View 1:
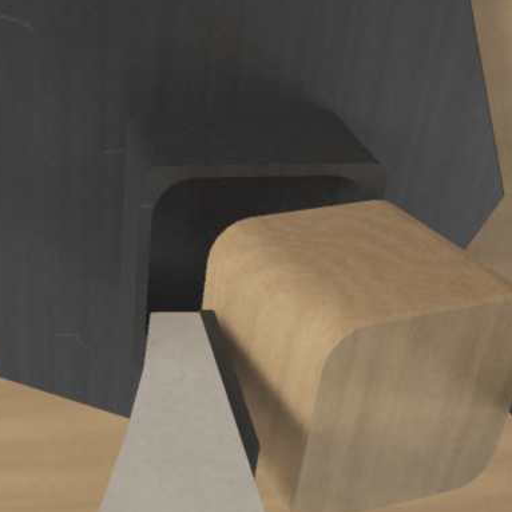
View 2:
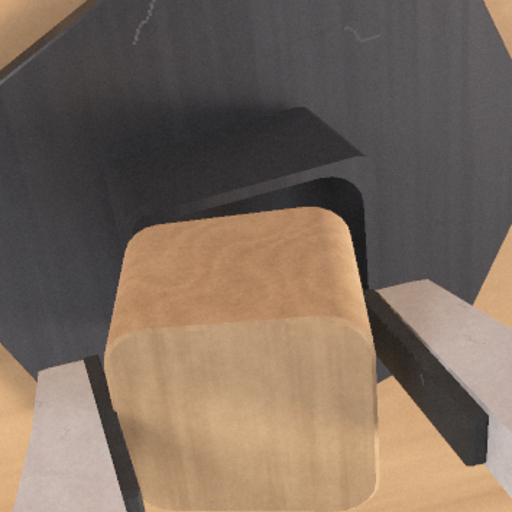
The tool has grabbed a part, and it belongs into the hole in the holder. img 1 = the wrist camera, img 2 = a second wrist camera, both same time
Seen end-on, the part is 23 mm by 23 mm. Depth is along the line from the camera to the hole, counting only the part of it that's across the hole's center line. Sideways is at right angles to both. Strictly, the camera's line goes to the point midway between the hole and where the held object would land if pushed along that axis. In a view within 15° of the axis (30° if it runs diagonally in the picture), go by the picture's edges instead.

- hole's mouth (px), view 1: (252, 273)
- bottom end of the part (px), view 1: (294, 302)
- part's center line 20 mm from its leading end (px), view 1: (410, 410)
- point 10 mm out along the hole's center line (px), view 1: (272, 320)
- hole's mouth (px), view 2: (262, 286)
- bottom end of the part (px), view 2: (239, 305)
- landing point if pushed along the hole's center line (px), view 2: (227, 286)
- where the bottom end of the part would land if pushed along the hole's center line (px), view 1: (284, 282)
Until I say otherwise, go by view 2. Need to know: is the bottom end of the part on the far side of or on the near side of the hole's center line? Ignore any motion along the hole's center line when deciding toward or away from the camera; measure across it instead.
near side
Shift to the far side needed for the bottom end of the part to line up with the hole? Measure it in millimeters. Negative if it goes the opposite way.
2.5
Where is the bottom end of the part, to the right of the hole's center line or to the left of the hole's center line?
left
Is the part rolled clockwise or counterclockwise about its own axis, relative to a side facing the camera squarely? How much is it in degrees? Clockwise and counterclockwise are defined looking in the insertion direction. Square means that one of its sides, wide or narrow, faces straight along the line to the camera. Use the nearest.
counterclockwise, 5 degrees
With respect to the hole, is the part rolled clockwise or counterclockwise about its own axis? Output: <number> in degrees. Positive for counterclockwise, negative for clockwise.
-1
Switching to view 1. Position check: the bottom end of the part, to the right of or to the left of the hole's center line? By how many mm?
right, 2.8 mm
